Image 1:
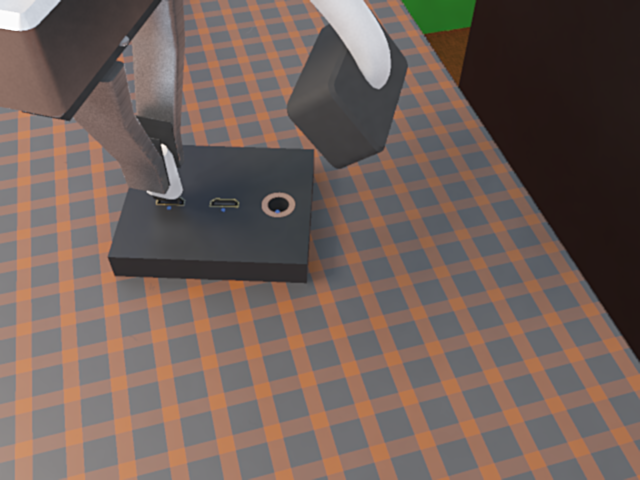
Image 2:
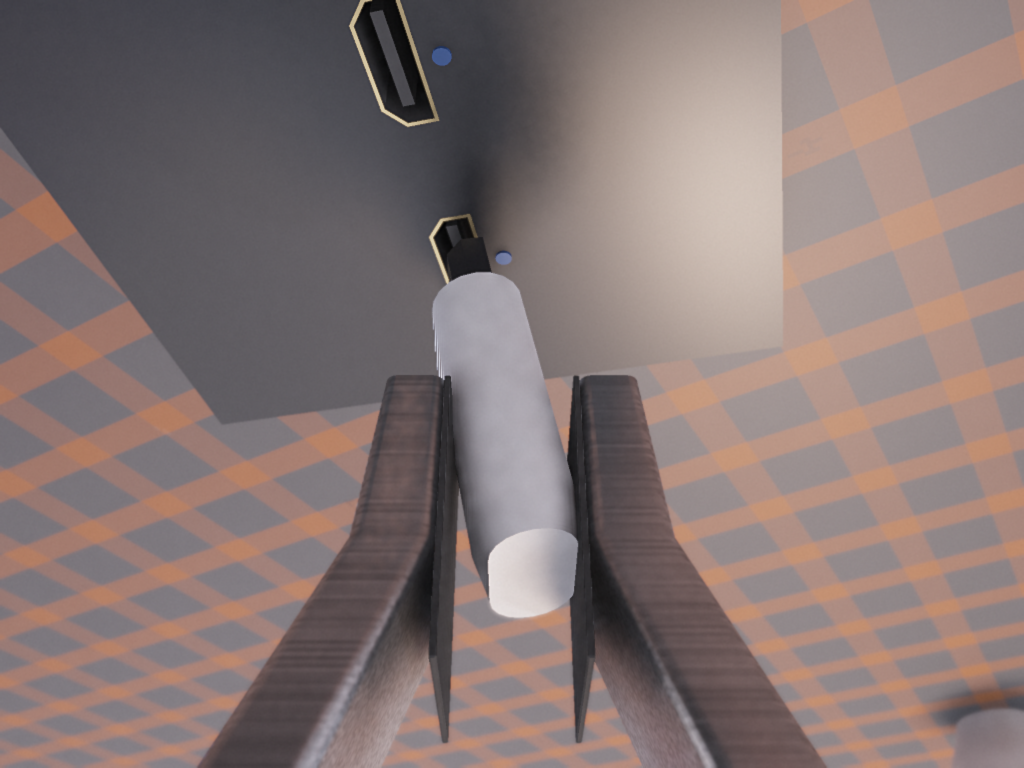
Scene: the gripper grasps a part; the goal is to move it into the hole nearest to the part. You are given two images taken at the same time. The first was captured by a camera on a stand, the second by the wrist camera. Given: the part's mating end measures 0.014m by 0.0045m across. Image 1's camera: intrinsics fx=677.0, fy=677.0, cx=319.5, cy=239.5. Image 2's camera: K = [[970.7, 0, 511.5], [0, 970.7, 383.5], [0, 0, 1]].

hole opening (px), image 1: (170, 201)
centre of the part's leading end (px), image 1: (167, 198)
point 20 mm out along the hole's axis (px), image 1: (164, 174)
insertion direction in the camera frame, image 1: [-0.01, 0.64, 0.77]
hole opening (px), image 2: (462, 263)
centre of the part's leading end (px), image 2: (466, 281)
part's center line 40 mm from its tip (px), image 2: (526, 546)
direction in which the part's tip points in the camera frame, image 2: [-0.18, -0.73, 0.66]
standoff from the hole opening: 1.9 mm
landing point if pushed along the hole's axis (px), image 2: (466, 270)
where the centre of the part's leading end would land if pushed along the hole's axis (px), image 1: (168, 201)
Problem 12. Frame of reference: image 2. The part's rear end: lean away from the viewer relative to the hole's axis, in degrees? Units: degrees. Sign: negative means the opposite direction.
-4
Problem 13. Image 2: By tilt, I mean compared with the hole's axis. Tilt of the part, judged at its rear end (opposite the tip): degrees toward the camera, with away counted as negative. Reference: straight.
4°
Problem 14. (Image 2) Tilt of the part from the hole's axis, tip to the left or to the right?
left
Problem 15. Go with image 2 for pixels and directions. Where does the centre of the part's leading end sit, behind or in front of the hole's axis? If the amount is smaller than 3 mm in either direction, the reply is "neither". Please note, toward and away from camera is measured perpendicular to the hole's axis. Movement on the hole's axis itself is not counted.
neither
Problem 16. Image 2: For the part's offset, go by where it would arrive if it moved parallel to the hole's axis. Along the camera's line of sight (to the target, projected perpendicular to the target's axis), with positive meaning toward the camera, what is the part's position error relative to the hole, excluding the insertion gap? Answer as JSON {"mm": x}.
{"mm": -1.3}
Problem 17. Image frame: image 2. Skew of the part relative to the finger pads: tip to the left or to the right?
left
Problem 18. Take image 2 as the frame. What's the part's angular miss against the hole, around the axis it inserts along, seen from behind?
12 degrees clockwise
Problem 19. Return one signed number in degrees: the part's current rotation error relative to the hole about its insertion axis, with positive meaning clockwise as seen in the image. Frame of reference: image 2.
12
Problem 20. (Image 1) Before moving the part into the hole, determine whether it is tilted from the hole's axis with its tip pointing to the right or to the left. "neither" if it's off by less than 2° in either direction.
right
